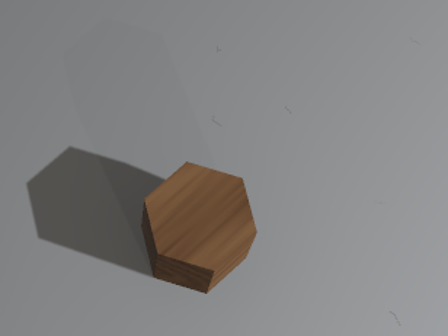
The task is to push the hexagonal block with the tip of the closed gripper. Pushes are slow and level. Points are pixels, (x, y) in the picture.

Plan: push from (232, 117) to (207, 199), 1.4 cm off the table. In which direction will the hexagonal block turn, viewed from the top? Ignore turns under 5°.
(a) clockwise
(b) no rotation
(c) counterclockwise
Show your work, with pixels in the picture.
In the picture, it goes mostly down.
The center of mass is at (196, 229).
The push's line passes through the center of mass.
Pushing down, through the center of mass, slides it with almost no turn.
Answer: b
